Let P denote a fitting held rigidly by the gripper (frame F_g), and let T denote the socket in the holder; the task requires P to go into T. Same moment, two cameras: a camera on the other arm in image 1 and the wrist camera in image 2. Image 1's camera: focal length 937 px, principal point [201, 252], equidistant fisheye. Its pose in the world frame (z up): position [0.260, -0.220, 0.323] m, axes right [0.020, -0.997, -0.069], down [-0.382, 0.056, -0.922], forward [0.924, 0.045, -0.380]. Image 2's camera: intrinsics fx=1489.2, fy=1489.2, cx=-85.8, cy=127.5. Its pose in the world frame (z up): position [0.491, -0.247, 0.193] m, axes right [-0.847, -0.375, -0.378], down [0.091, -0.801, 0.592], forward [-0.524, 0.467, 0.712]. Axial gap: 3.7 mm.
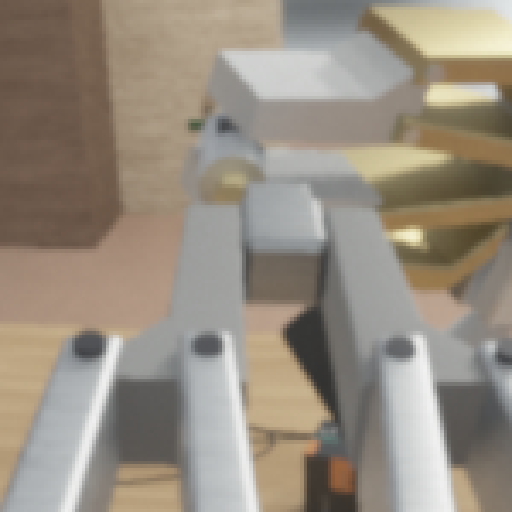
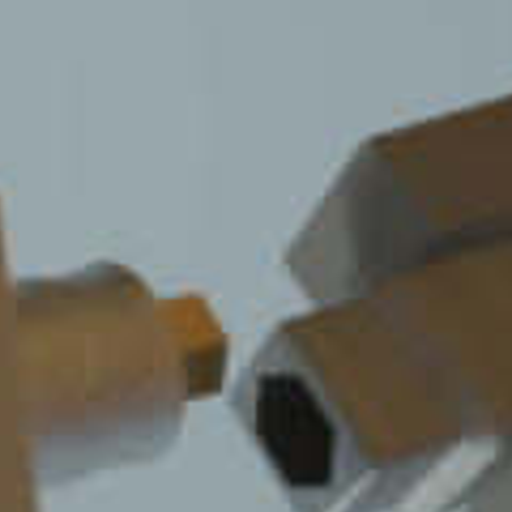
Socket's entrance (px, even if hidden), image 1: [275, 207]
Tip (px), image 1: [233, 200]
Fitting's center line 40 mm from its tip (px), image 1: [229, 130]
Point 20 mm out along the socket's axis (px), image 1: [269, 160]
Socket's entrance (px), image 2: [293, 431]
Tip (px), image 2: [195, 343]
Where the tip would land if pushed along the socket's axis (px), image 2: [239, 330]
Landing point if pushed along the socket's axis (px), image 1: [234, 210]
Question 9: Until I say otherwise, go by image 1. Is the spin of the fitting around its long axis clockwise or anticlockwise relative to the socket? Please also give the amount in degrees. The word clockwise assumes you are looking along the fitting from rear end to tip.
0°
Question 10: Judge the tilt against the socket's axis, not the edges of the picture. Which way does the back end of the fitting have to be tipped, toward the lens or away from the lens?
Toward the lens
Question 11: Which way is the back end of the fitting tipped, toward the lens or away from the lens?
Away from the lens
